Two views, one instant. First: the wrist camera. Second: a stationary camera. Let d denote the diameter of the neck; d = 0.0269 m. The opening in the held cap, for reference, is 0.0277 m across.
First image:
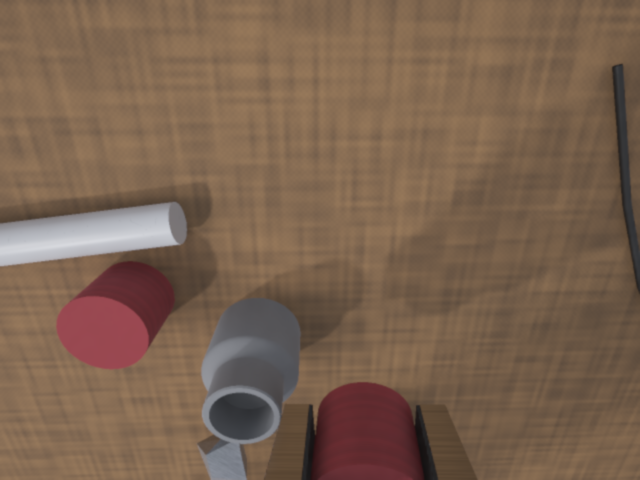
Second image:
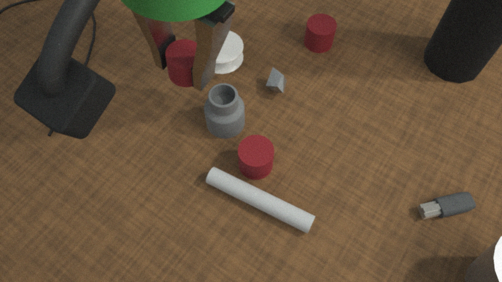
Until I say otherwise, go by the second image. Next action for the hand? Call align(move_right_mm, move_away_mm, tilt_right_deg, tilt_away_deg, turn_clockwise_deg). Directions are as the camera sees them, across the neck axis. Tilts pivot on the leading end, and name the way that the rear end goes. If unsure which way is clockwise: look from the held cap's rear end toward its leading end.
align(29.7, -29.2, -5, 5, 0)

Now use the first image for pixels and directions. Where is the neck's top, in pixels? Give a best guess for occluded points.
(241, 417)

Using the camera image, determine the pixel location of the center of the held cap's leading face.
(364, 417)

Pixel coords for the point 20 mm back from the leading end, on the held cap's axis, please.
(366, 476)

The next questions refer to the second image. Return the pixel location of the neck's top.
(222, 94)

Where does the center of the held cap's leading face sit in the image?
(186, 72)

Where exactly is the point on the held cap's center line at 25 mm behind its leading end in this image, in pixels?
(184, 55)

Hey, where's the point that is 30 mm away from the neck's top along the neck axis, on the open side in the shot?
(220, 73)

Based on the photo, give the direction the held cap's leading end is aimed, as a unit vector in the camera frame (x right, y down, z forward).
[-0.10, 0.44, 0.89]

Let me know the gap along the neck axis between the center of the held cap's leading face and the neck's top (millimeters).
2 mm

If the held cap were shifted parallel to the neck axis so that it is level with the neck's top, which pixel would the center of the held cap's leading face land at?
(186, 74)

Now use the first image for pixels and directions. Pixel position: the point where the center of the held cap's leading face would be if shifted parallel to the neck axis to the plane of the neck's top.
(363, 412)
